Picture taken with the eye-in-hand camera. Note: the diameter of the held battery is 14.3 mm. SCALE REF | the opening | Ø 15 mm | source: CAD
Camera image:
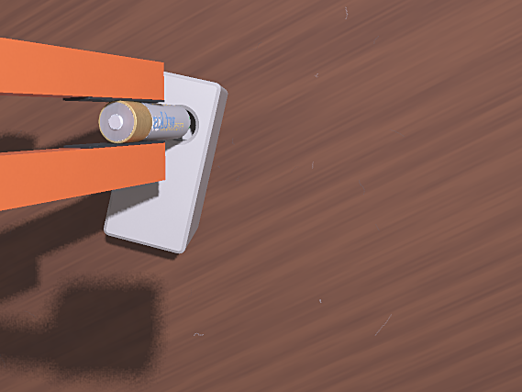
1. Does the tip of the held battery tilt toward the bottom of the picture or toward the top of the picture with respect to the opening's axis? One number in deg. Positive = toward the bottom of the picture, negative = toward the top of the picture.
0
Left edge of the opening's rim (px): (162, 124)
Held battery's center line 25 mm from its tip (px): (149, 121)
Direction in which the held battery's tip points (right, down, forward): [0.34, -0.02, 0.94]
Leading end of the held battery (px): (175, 121)
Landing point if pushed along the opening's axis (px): (179, 121)
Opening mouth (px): (179, 124)
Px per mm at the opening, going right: 2.2
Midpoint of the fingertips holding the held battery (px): (152, 121)

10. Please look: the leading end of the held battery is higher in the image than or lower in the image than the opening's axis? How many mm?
1.4 mm higher
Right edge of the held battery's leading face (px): (190, 121)

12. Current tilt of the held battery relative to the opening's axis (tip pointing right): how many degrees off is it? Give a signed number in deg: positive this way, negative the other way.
13

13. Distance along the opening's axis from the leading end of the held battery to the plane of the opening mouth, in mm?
Can't tell exactly when looking along the axis: roughly 0 to 15 mm. A side view would help.
